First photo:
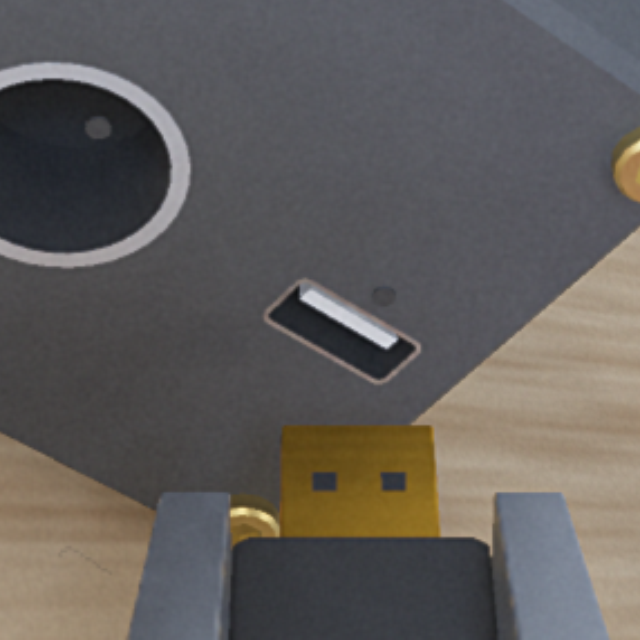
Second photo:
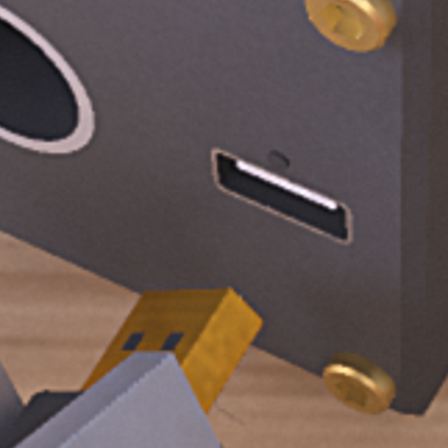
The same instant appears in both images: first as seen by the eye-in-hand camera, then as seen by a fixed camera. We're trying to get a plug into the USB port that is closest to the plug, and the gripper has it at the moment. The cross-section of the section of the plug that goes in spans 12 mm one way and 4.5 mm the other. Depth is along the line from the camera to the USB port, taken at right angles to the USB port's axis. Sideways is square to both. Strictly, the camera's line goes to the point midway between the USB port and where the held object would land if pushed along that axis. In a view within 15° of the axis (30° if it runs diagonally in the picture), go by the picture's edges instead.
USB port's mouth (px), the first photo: [342, 332]
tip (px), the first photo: [357, 442]
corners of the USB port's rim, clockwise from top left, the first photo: [265, 316], [304, 279], [419, 347], [380, 381]
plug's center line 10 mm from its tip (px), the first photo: [359, 546]
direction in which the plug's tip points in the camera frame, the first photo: [0.00, -0.60, 0.80]
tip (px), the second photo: [204, 304]
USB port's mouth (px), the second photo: [281, 196]
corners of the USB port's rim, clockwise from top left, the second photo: [215, 150], [346, 207], [347, 242], [219, 185]
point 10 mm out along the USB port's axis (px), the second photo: [223, 282]
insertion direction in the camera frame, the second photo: [0.47, -0.76, 0.46]
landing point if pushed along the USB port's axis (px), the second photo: [281, 190]
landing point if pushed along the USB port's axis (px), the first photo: [350, 325]

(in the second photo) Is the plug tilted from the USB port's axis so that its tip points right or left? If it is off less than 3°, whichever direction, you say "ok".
ok

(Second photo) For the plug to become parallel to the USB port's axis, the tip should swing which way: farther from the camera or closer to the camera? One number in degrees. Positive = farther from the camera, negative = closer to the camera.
3

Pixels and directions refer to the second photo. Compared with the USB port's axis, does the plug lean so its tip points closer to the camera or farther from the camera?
closer

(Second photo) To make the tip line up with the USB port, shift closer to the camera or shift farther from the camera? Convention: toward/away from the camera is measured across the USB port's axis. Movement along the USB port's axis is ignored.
farther

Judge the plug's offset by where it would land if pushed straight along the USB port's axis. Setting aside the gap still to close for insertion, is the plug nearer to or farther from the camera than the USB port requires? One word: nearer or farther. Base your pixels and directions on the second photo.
nearer

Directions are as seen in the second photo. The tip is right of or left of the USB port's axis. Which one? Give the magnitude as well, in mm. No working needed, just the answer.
0.3 mm left

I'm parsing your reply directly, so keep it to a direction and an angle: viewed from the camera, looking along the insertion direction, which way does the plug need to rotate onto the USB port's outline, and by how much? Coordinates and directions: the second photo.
clockwise 39°

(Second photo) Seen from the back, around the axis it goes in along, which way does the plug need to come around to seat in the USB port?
Clockwise
